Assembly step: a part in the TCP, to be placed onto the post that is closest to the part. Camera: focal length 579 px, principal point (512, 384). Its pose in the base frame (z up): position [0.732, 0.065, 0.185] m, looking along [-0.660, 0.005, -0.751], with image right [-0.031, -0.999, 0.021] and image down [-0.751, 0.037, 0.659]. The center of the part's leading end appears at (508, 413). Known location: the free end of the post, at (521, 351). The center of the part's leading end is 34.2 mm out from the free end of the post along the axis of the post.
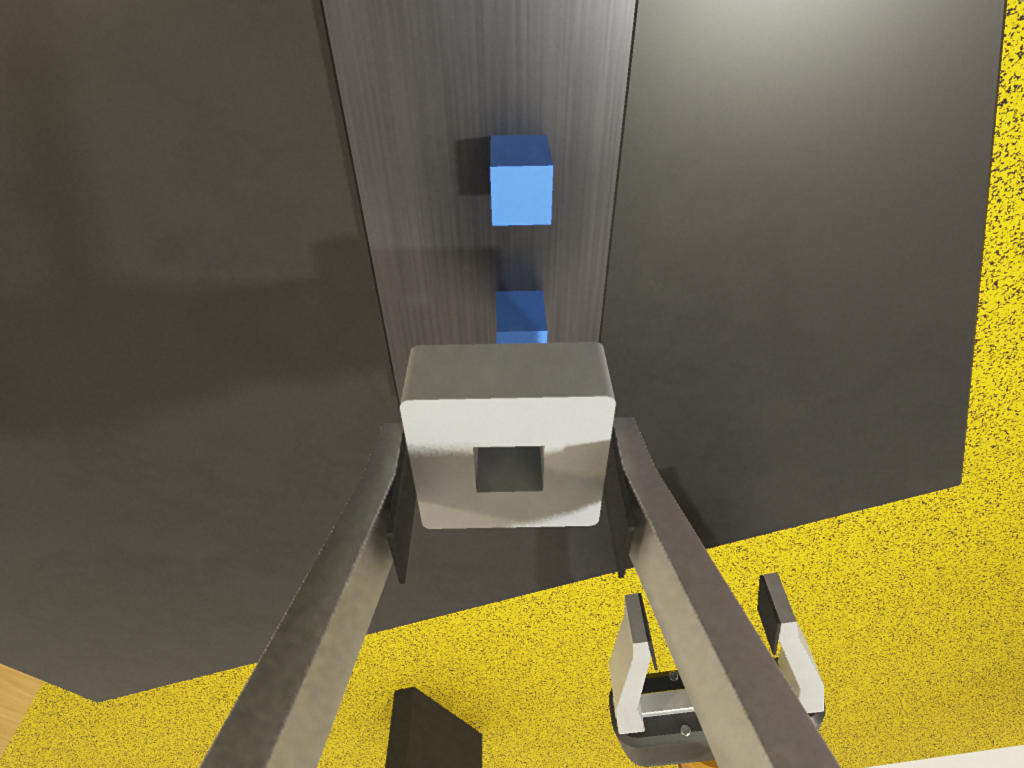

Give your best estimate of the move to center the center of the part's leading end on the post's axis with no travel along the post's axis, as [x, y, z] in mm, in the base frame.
[-5.4, -4.7, 0.0]

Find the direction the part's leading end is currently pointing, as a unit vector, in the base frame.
[0.00, 0.00, -1.00]

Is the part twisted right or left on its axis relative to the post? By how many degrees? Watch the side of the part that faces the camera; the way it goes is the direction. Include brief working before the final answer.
Across its leading end, its midline runs from (420, 414) to (596, 411)
Matched to the post, that would run from (420, 414) to (596, 411)
So it's rolled about 0°
=> 0 degrees

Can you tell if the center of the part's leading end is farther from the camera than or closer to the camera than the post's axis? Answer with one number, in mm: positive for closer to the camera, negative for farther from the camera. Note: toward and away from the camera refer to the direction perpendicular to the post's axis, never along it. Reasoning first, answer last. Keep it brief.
Leading end at (508, 413), post at (521, 351)
Gap along the axis ≈ 34.2 mm
Pushed straight on, it lands at (506, 338)
Its miss has a component of 13.3 px closer to the camera
Scale that way ≈ 2.45 px/mm
Offset = 13.3 / 2.45 = 5.4 mm
=> 5.4

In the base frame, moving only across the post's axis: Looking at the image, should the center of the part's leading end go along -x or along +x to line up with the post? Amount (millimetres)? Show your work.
Move right ≈ 4.7 mm, along [0.00, -1.00, 0.00]
Move farther from the camera ≈ 5.4 mm, along [-1.00, 0.00, 0.00]
x: 4.7 × 0.0 + 5.4 × -1.0 = -5.4 mm
=> 5.4 mm -x

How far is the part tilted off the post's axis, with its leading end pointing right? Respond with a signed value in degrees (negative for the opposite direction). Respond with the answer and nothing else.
0

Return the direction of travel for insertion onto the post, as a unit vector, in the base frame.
[0.00, 0.00, -1.00]

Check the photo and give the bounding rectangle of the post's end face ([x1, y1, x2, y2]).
[496, 330, 547, 371]

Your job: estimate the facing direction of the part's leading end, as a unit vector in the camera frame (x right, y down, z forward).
[-0.02, -0.66, 0.75]
